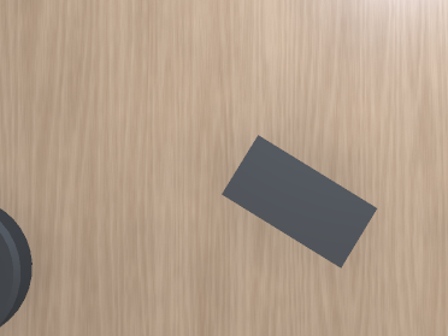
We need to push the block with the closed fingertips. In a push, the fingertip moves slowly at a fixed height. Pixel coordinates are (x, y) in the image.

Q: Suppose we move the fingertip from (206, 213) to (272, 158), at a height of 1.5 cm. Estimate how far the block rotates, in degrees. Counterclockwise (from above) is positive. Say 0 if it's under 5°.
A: -38
